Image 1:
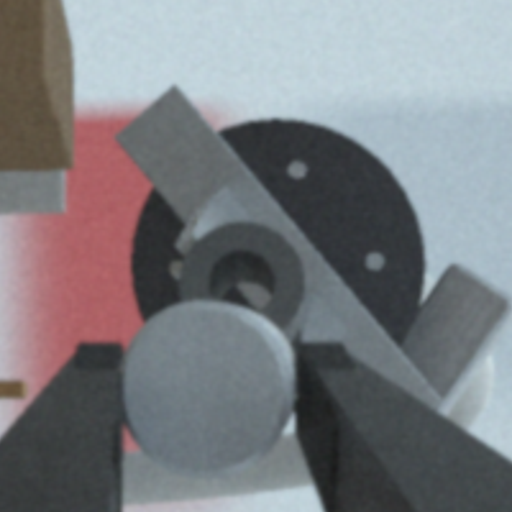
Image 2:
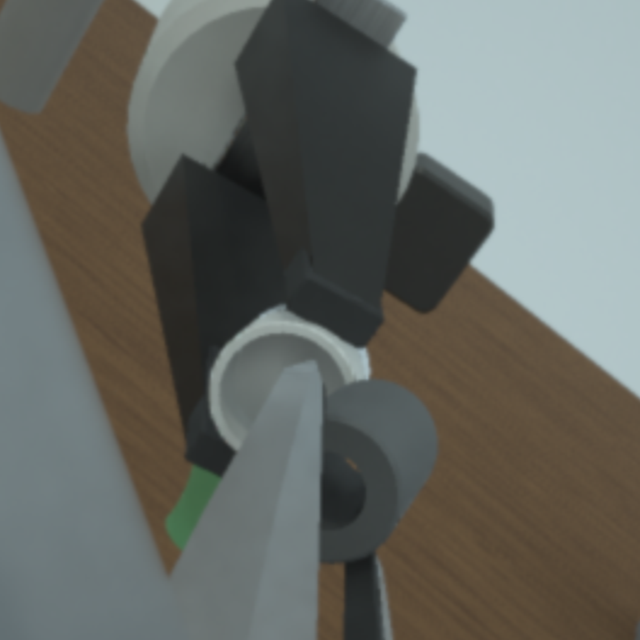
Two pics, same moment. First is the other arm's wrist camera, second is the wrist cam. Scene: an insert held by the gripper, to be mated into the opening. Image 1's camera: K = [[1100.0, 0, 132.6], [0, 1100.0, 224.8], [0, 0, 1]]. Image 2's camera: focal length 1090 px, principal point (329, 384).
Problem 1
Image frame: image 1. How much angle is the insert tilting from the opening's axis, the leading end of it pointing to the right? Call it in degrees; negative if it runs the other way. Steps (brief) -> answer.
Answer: Leading end at (241, 282)
20 mm back along its center line: (245, 303)
If it were straight, that would be at (251, 287)
The difference has a component of 6.5 px to the left
At about 5.76 px/mm, that's 6.5 / 5.76 = 1.1 mm
Its tail end leans asin(1.1 / 20) = 3° that way, so its leading end points to the right
Answer: 3
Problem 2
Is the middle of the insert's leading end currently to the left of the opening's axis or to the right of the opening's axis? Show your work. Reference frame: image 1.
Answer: Leading end at (241, 282), opening at (221, 381)
Gap along the axis ≈ 2.4 mm
Pushed straight in, it lands at (240, 281)
Its miss has a component of 19.5 px to the right
Scale that way ≈ 6.5 px/mm
Offset = 19.5 / 6.5 = 3.0 mm
Answer: Right
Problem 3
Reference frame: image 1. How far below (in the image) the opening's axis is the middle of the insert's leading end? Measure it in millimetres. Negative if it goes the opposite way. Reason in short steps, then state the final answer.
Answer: Leading end at (241, 282), opening at (221, 381)
Gap along the axis ≈ 2.4 mm
Pushed straight in, it lands at (240, 281)
Its miss has a component of 99.6 px toward the top of the picture
Scale that way ≈ 6.54 px/mm
Offset = 99.6 / 6.54 = 15.2 mm
Answer: -15.2
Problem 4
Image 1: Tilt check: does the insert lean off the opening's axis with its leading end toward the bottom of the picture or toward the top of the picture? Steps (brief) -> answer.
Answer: Leading end at (241, 282)
20 mm back along its center line: (245, 303)
If it were straight, that would be at (251, 287)
The difference has a component of 15.9 px toward the bottom of the picture
At about 5.76 px/mm, that's 15.9 / 5.76 = 2.8 mm
Its tail end leans asin(2.8 / 20) = 8° that way, so its leading end points toward the top of the picture
Answer: Up
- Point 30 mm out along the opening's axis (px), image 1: (239, 373)
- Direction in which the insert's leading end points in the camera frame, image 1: [-0.13, -0.23, -0.96]
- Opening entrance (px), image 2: (282, 397)
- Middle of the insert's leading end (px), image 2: (373, 442)
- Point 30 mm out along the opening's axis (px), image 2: (248, 447)
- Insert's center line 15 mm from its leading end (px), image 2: (351, 465)
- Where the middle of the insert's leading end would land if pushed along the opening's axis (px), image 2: (374, 438)
